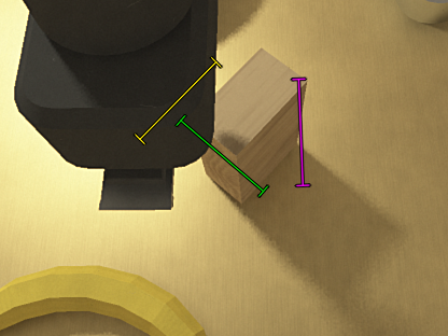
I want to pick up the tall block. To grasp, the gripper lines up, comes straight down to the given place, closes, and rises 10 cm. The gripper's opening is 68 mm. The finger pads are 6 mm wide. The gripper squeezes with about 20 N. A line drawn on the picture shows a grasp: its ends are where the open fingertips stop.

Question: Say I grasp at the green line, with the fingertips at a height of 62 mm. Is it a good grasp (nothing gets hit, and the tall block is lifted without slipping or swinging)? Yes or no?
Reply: Yes
